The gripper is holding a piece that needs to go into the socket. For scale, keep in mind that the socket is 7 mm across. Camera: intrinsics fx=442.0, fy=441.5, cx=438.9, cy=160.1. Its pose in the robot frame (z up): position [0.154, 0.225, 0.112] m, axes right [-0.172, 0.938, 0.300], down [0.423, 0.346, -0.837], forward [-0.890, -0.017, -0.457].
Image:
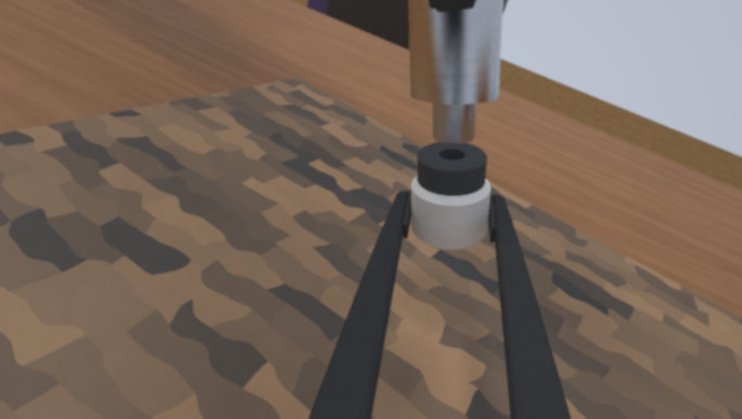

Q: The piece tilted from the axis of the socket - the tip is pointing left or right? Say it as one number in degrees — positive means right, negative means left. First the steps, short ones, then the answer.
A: Tip at [453, 137]
10 mm back along its center line: [454, 67]
If it were straight, that would be at [456, 69]
The difference has a component of 1.9 px left
At about 7.4 px/mm, that's 1.9 / 7.4 = 0.3 mm
Its tail end leans asin(0.3 / 10) = 2° that way, so its tip points right
Answer: 2
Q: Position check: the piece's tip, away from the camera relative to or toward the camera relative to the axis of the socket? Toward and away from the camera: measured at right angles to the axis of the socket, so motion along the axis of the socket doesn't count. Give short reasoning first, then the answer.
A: Tip at [453, 137], socket at [452, 154]
Gap along the axis ≈ 23.6 mm
Pushed straight in, it lands at [448, 268]
Its miss has a component of 108.6 px toward the camera
Scale that way ≈ 2.39 px/mm
Offset = 108.6 / 2.39 = 45.4 mm
Answer: Toward
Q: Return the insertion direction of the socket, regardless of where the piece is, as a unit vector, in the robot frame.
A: [0.00, 0.28, -0.96]
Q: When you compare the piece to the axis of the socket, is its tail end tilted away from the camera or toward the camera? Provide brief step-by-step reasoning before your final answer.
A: Tip at [453, 137]
10 mm back along its center line: [454, 67]
If it were straight, that would be at [456, 69]
The difference has a component of 2.0 px away from the camera
At about 1.8 px/mm, that's 2.0 / 1.8 = 1.1 mm
Its tail end leans asin(1.1 / 10) = 6° that way, so its tip points toward the camera
Answer: Away
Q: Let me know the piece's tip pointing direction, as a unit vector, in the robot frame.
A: [0.10, 0.32, -0.94]
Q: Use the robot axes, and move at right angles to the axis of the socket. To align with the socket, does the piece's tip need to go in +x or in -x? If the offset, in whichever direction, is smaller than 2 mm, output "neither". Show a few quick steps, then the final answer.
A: Move right ≈ -0.1 mm, along [-0.13, 0.95, 0.28]
Move away from the camera ≈ 45.3 mm, along [-0.99, -0.12, -0.04]
x: -0.1 × -0.13 + 45.3 × -0.99 = -44.8 mm
Answer: -x
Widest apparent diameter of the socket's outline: 27 px
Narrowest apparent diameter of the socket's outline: 11 px
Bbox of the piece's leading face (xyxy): [432, 132, 474, 144]
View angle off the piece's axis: 74°
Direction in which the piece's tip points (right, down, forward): [0.00, 0.94, 0.33]
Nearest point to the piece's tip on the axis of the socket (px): [456, 63]
